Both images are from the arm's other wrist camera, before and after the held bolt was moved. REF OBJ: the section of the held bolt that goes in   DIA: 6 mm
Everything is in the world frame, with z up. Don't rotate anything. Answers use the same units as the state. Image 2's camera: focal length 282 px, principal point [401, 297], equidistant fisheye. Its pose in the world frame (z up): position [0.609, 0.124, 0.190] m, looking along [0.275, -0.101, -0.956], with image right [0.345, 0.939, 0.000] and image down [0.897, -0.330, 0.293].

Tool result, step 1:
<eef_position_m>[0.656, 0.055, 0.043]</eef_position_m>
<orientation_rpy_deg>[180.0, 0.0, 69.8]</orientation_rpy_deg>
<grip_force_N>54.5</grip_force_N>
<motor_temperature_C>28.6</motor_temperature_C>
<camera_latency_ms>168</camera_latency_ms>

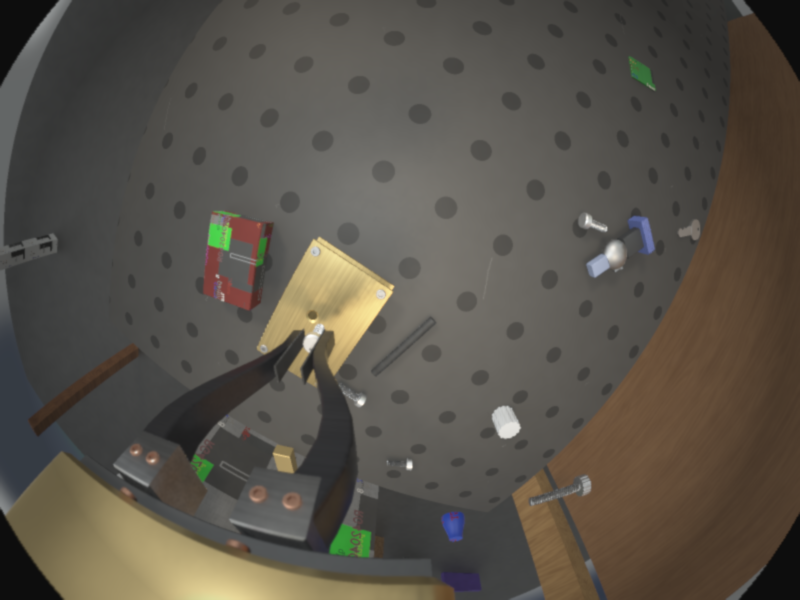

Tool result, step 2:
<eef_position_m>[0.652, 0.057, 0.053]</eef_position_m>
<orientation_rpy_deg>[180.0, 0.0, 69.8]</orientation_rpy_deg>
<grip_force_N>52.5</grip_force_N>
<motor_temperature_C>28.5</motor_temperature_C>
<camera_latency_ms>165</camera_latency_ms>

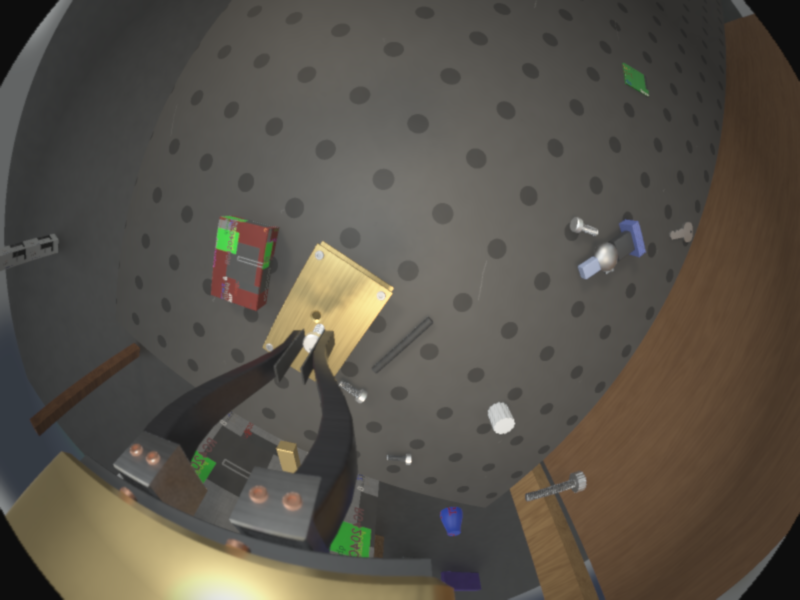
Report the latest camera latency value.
165 ms
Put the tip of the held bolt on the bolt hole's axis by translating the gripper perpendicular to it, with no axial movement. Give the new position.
[0.650, 0.048, 0.053]
